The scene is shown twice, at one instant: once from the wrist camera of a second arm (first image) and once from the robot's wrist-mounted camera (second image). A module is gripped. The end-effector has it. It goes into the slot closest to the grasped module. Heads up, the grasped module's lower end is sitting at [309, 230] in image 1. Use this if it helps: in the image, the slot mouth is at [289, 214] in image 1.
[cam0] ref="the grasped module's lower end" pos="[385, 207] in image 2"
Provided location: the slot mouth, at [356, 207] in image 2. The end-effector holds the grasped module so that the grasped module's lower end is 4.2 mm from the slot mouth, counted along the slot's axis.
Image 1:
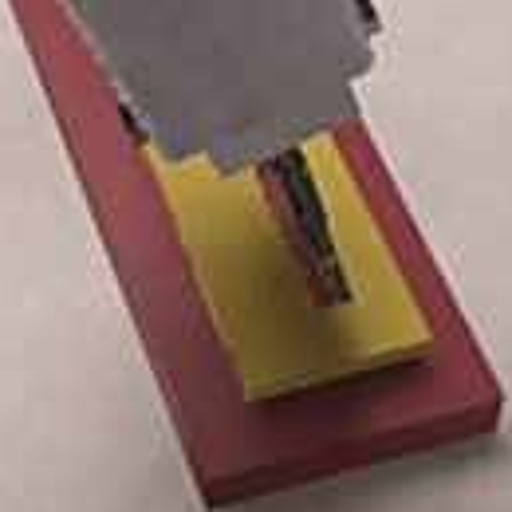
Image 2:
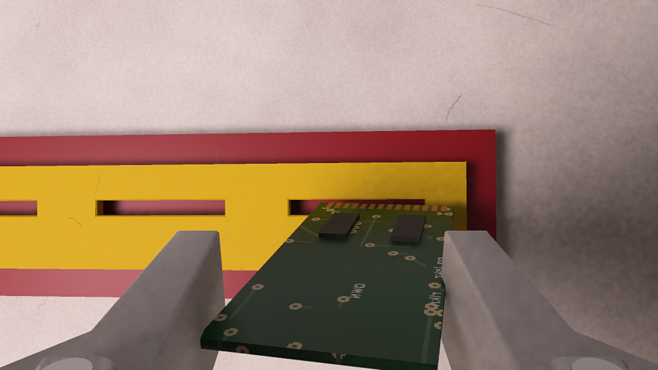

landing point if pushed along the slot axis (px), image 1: [307, 249]
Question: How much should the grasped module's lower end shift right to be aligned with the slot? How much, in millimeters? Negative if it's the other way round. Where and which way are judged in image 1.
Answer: -3
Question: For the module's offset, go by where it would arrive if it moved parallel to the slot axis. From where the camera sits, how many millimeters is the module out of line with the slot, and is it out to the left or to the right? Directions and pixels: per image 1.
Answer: 3 mm, to the right
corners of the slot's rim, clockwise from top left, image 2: [289, 199], [425, 199], [425, 214], [289, 215]
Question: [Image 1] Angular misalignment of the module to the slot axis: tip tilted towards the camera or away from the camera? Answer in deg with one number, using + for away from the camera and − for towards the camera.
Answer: -3
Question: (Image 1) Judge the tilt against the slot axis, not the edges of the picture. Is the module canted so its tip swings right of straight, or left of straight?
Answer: Right
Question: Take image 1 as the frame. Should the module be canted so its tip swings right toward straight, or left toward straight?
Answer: Left
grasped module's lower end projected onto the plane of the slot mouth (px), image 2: [384, 206]
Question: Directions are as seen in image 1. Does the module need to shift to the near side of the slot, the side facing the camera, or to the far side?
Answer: far
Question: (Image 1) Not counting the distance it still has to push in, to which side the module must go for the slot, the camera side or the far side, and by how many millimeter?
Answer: To the far side, 6 mm.
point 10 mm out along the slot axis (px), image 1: [294, 167]
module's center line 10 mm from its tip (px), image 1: [290, 180]
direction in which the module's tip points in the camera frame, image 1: [0.34, 0.57, 0.75]
